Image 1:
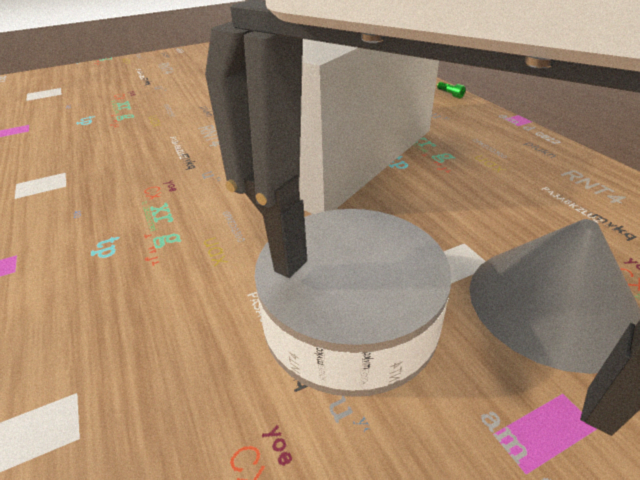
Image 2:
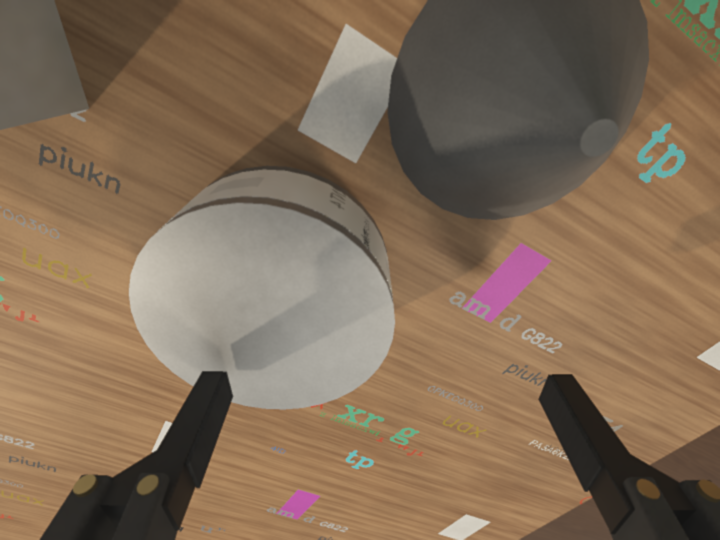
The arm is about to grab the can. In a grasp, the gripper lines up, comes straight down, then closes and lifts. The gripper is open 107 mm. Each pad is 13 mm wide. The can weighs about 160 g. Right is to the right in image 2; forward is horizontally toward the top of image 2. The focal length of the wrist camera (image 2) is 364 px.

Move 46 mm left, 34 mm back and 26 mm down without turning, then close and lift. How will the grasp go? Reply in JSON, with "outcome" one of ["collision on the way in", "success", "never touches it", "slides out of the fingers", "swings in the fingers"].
{"outcome": "never touches it"}
